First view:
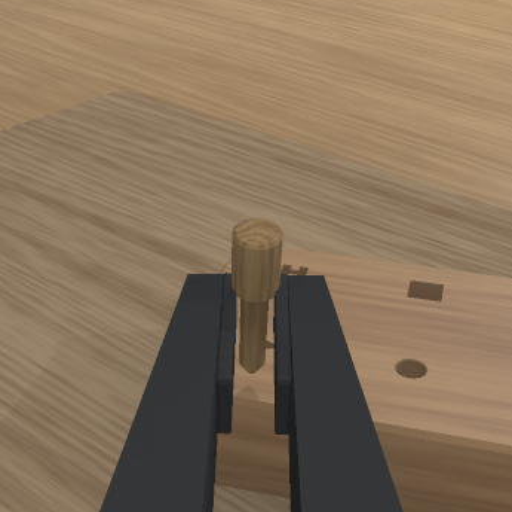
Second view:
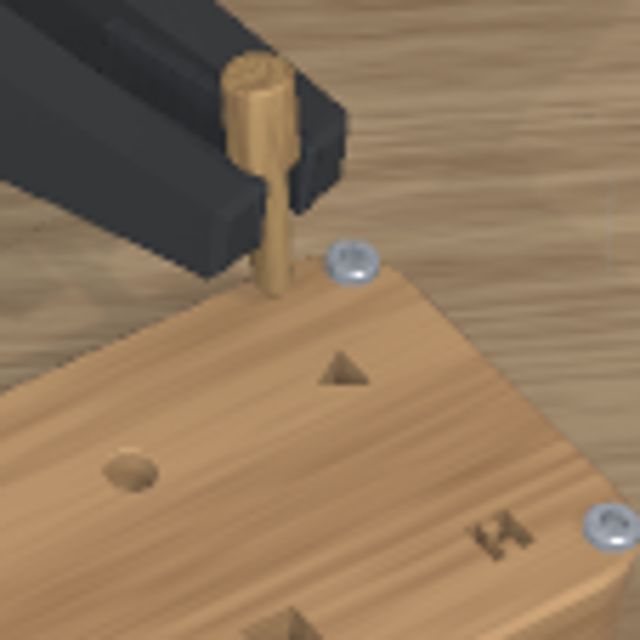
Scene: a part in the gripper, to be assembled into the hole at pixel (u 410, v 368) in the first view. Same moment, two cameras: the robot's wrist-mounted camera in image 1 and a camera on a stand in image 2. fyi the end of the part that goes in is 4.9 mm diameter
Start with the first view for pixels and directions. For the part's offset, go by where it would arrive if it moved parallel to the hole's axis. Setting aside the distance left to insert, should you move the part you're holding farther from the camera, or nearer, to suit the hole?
Farther
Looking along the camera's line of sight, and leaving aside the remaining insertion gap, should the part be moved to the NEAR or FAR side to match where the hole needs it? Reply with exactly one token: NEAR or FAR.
FAR
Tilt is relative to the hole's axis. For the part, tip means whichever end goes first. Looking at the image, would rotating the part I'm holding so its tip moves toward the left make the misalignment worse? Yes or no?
Yes
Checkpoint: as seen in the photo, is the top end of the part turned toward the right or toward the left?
right
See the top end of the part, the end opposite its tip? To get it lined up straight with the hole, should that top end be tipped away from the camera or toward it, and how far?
Away from the camera, 10 degrees.
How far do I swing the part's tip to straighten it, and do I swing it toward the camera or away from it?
10°, toward the camera
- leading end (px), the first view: (251,371)
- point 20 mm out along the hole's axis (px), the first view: (424,277)
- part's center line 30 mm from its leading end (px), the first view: (257,243)
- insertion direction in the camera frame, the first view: [0.00, 0.81, 0.59]
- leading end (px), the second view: (274,296)
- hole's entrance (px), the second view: (131,470)
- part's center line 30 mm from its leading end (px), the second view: (258,89)
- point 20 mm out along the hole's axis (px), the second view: (144,346)
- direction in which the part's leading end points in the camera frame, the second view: [0.12, 0.73, 0.67]
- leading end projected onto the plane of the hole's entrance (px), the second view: (272,311)
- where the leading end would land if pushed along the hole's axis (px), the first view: (251,381)
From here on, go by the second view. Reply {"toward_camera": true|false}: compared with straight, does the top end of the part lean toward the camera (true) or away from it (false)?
{"toward_camera": false}
